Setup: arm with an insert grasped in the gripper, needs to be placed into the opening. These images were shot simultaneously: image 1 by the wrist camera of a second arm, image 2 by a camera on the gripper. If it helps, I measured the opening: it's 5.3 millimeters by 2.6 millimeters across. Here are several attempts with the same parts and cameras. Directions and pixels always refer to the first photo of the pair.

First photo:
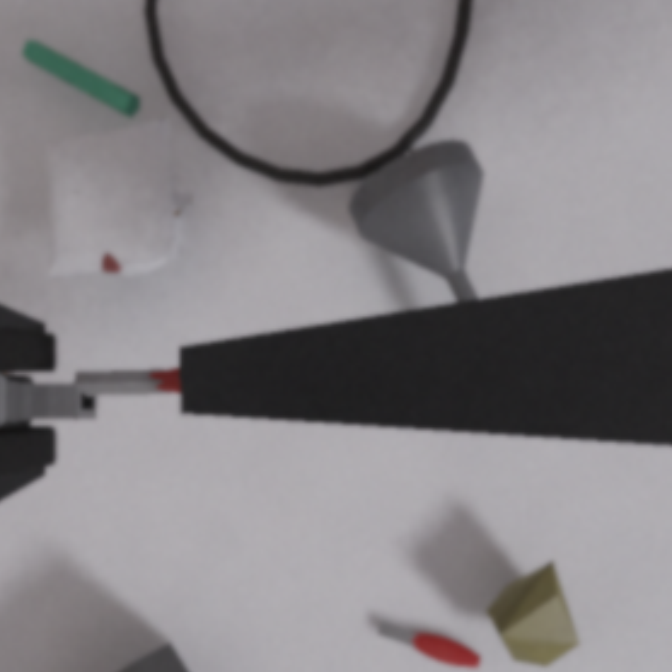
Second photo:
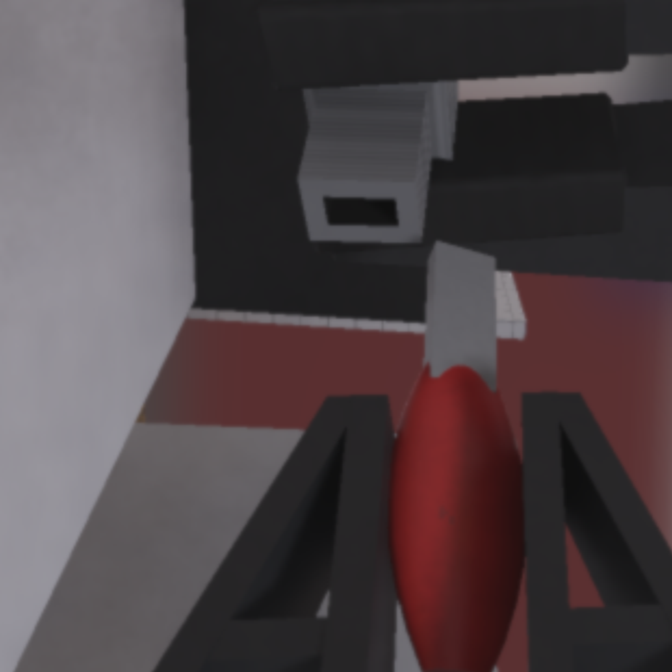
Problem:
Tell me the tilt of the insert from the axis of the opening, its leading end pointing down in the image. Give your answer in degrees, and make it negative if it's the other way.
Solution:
1.9
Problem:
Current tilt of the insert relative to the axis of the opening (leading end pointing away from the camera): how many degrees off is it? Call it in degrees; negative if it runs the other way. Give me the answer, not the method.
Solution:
2.3
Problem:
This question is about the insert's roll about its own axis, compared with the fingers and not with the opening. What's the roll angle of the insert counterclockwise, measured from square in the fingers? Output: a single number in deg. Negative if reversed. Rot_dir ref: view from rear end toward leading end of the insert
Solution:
-21.3

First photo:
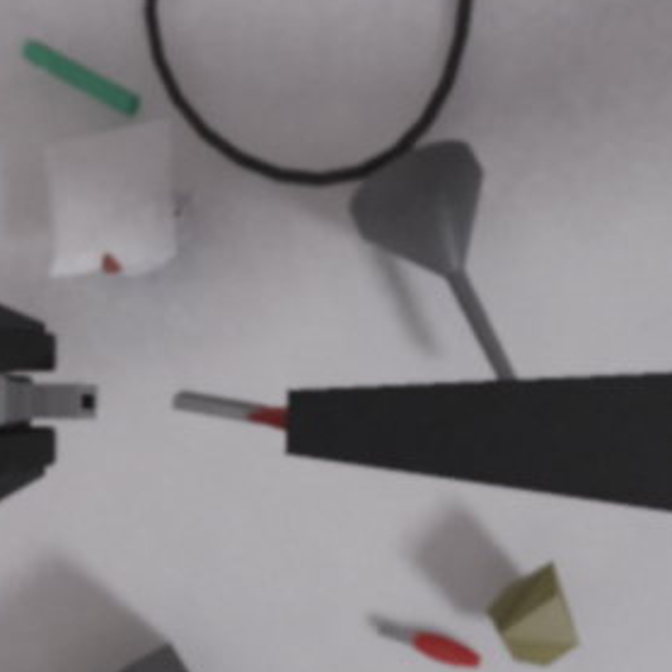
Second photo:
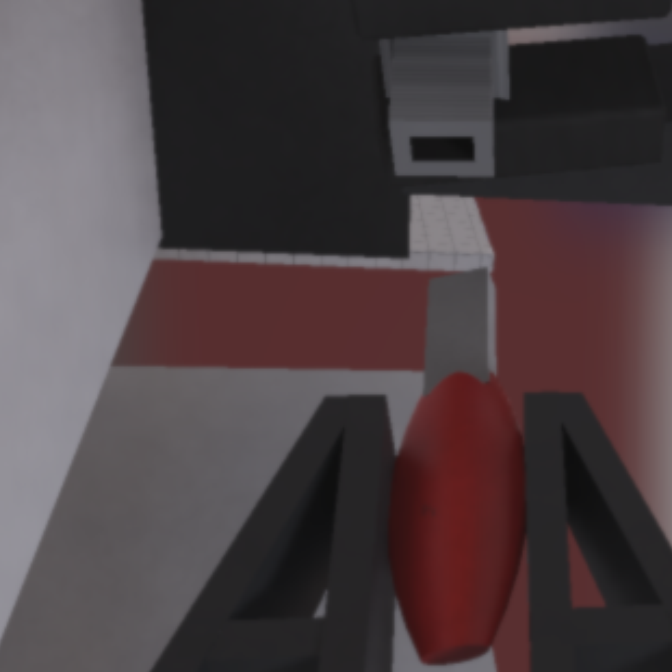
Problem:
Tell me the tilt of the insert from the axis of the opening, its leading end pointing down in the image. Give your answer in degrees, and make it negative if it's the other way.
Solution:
-8.9
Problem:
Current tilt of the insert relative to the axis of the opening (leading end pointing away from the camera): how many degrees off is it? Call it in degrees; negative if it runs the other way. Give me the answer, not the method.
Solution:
0.4
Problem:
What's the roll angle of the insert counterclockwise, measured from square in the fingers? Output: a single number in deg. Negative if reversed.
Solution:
14.5

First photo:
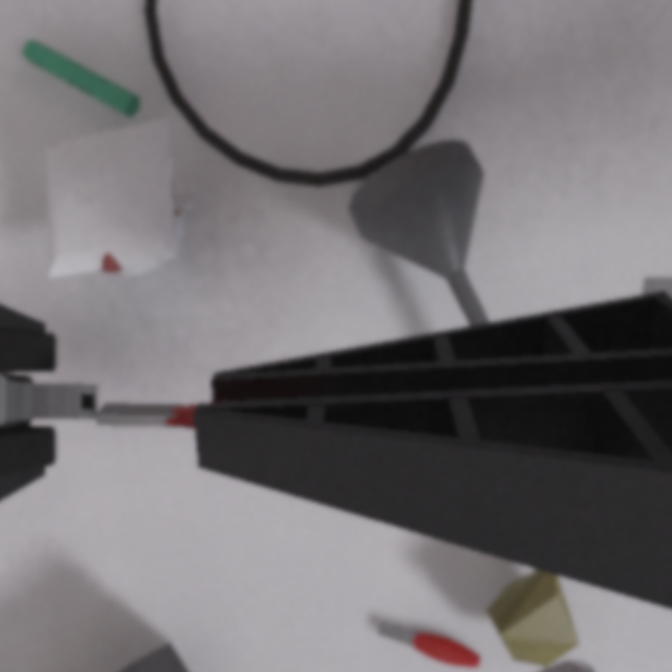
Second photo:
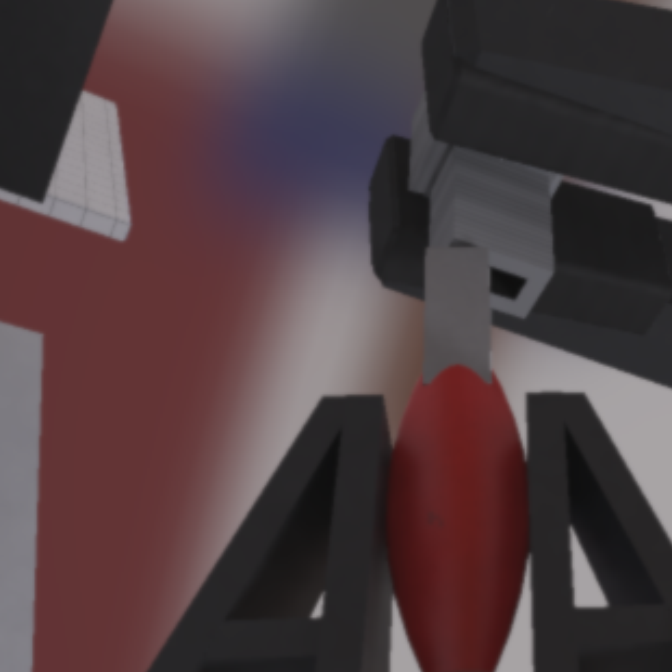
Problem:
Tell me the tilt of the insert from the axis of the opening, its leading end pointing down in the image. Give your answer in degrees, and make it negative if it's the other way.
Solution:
0.0
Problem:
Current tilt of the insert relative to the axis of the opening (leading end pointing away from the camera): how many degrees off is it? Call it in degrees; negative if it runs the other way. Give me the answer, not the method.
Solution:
0.8
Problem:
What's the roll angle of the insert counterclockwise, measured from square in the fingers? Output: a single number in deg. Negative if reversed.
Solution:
0.0

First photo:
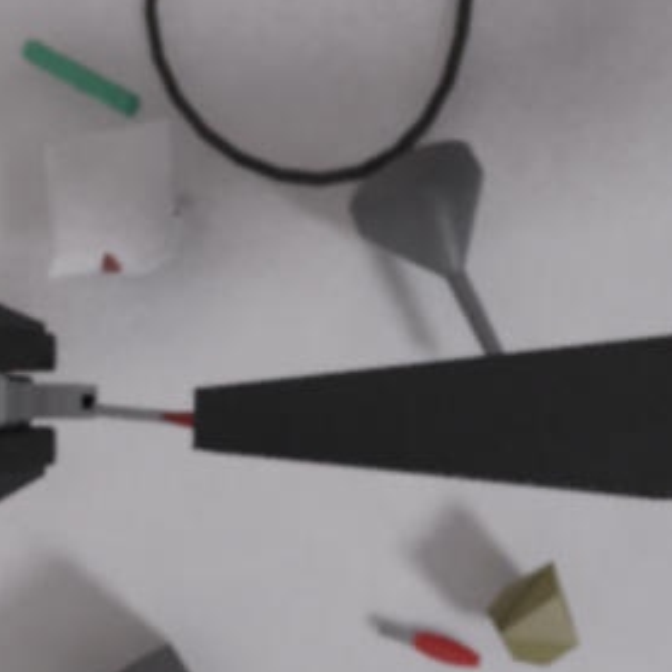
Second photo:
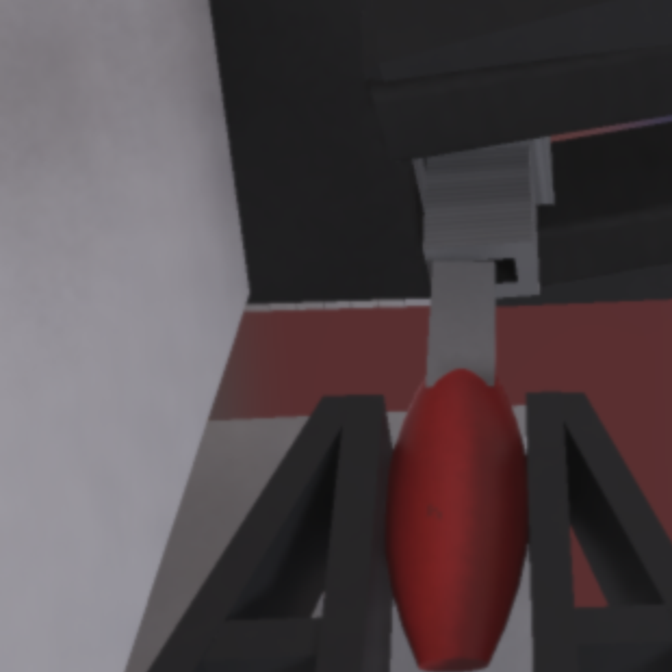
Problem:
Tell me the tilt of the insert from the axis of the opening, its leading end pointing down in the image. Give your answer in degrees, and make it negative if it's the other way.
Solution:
-4.3
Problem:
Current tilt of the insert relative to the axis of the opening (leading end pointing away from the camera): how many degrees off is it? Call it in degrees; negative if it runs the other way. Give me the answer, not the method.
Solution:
0.1
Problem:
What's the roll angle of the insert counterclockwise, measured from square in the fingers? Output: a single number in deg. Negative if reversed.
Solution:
0.0

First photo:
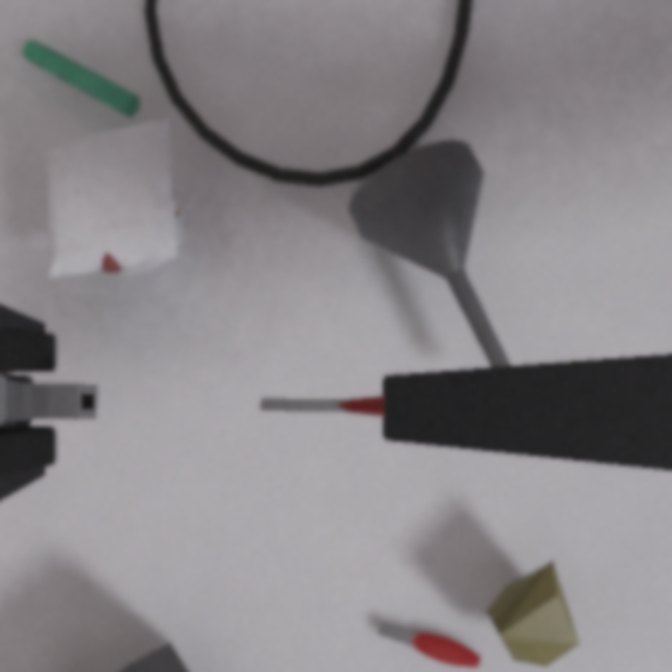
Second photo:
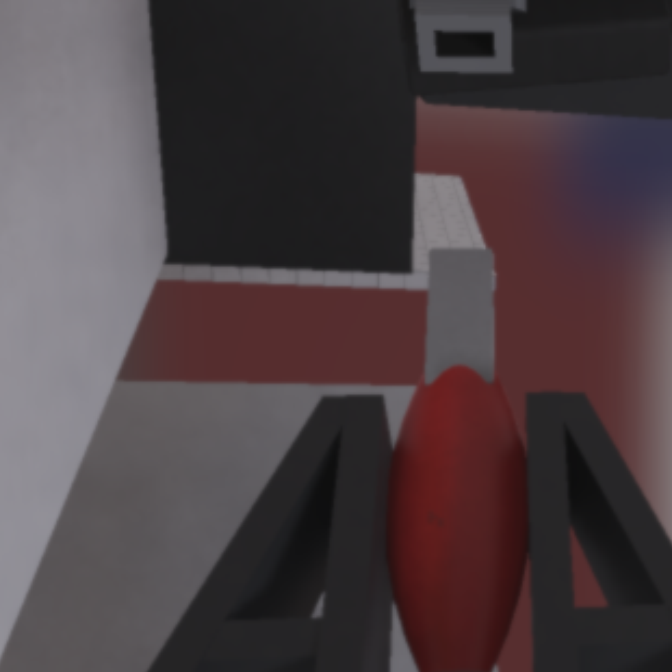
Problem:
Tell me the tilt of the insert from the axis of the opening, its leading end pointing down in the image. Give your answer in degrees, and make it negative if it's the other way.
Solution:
0.0
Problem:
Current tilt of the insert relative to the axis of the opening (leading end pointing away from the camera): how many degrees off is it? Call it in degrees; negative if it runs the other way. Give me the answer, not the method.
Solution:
0.0
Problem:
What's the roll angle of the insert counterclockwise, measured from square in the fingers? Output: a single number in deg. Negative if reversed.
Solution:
0.0
